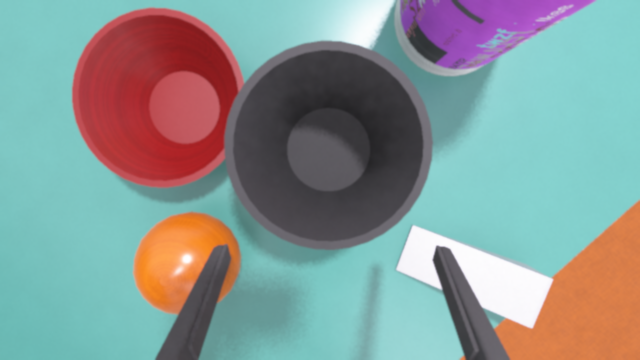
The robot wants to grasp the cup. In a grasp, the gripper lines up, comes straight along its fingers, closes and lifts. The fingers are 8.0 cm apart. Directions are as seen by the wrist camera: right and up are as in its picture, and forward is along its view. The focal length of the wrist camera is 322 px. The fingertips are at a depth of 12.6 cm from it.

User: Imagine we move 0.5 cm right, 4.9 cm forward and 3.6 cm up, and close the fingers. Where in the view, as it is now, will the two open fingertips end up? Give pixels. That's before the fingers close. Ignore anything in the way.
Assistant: (263, 166) and (410, 165)

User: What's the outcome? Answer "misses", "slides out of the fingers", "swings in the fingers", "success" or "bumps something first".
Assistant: success

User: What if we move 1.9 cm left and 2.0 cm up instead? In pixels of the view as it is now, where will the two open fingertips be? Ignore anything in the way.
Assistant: (181, 202) and (383, 202)

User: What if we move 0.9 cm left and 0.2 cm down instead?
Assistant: (207, 256) and (410, 258)

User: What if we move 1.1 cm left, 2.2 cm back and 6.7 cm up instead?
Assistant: (178, 63) and (424, 59)
